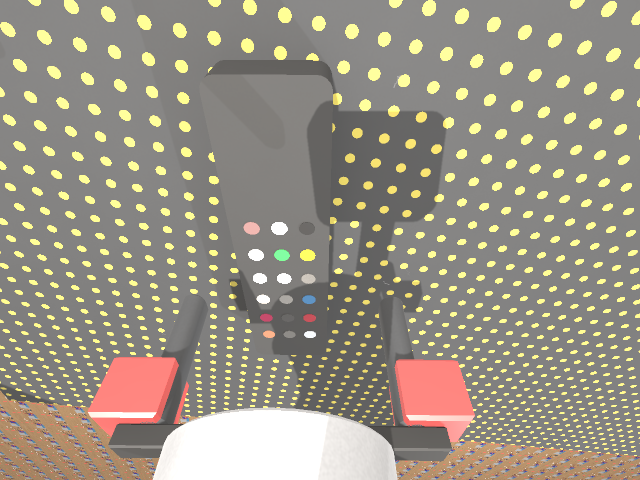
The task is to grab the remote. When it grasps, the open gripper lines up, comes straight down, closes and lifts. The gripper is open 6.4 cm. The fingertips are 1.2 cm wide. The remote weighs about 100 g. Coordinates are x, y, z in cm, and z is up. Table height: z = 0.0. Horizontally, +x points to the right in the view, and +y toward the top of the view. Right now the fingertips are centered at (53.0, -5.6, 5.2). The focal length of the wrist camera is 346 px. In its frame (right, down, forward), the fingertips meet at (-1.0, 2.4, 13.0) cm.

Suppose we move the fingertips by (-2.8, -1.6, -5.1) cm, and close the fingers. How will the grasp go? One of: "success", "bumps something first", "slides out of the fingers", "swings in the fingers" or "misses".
bumps something first

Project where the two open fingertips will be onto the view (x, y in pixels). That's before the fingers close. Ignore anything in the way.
(186, 244) and (309, 245)

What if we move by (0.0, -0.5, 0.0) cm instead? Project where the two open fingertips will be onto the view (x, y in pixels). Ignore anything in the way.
(210, 312) and (377, 313)

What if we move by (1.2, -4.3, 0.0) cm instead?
(253, 363) and (394, 364)
